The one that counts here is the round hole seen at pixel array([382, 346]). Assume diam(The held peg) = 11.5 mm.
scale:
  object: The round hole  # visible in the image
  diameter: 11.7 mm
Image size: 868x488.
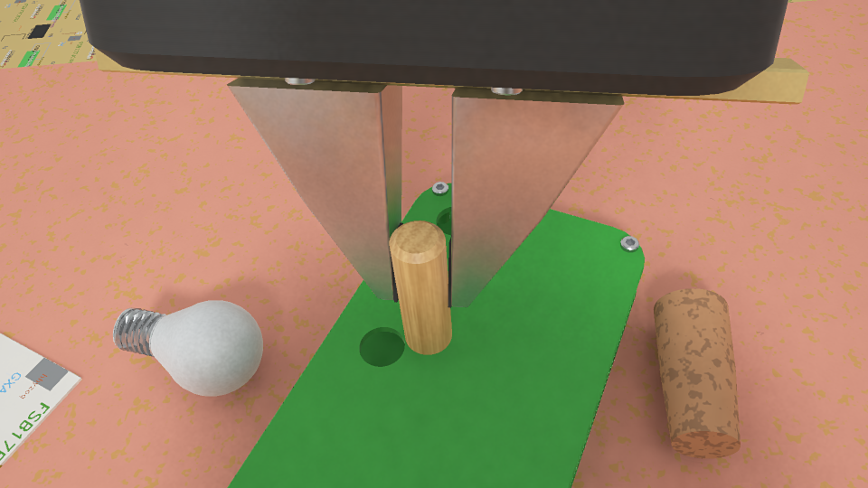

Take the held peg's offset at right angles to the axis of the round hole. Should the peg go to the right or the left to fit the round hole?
It should go to the left.
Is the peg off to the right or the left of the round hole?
It's off to the right.
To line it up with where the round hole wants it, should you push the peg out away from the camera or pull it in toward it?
Push out
